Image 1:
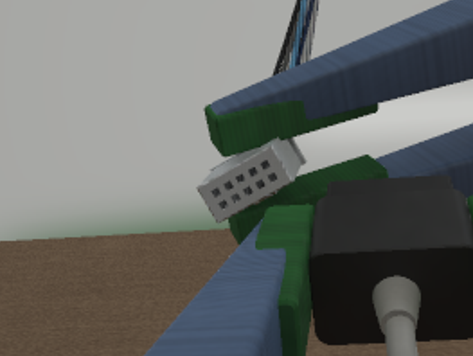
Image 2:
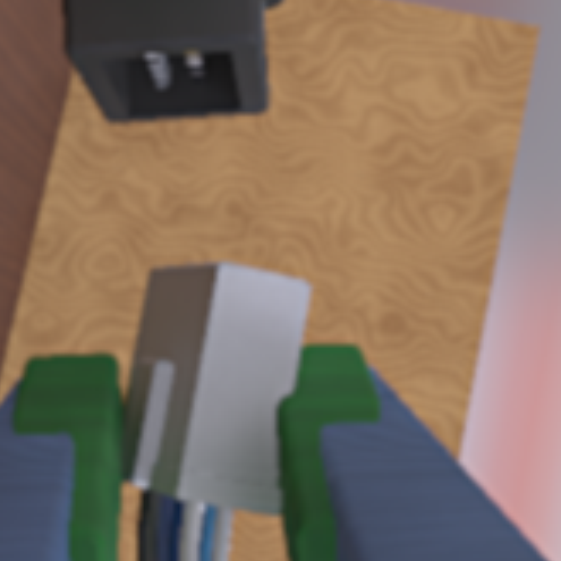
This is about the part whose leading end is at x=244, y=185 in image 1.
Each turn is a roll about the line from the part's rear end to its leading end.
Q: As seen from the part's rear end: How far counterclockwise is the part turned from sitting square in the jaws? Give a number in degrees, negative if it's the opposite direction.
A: -21.8

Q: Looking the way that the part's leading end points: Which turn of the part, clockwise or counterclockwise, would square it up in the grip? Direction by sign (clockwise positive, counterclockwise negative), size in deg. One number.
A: -21.8

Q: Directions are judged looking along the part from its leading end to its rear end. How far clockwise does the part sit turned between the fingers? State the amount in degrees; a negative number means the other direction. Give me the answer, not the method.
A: -21.8
